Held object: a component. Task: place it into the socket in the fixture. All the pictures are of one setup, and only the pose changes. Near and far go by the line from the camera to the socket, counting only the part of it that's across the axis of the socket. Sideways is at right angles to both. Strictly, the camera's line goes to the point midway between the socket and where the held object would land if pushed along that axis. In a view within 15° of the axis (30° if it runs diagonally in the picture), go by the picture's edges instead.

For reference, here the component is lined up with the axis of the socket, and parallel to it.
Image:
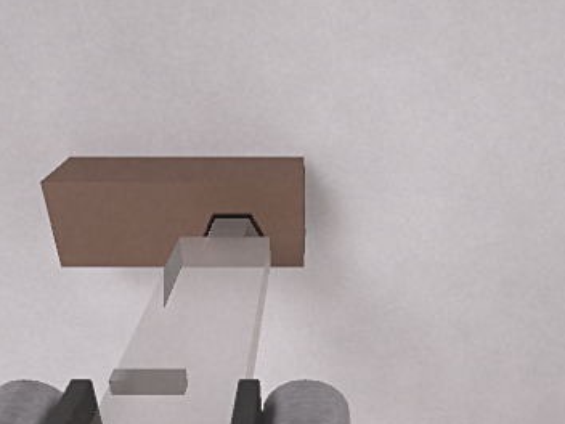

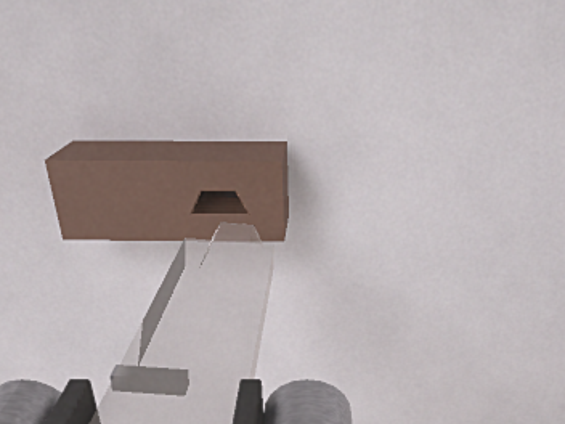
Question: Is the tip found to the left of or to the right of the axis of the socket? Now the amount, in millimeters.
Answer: 5 mm right
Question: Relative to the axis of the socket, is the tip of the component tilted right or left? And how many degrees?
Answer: 0°
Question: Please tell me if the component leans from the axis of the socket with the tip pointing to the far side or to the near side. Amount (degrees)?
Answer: 0°
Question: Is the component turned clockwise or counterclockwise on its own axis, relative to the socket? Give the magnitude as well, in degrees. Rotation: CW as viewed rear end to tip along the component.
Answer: 5° clockwise

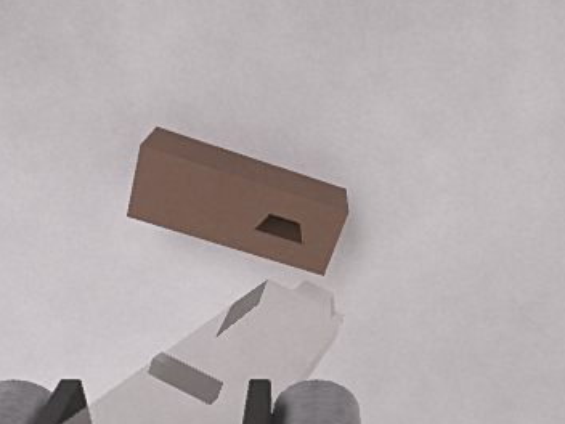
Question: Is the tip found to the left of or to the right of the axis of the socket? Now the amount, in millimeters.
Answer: 8 mm right
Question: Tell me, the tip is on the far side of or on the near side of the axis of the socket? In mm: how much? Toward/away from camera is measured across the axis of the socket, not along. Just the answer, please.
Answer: 2 mm to the far side
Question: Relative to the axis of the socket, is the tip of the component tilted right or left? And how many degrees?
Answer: 16° right
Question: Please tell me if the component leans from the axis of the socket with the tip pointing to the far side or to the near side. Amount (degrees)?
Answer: 13° to the far side
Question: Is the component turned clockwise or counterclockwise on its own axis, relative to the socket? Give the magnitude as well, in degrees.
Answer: 1° clockwise

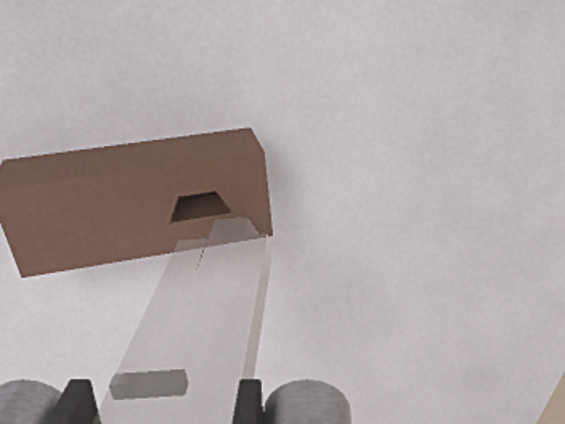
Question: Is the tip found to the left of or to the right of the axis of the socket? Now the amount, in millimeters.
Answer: 4 mm right
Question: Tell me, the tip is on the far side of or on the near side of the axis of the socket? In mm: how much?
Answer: 4 mm to the far side
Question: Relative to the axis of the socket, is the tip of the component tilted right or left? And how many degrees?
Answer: 14° right
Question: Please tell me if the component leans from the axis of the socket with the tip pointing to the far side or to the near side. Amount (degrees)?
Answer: 5° to the far side
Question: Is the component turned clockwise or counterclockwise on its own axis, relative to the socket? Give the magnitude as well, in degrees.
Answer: 2° counterclockwise
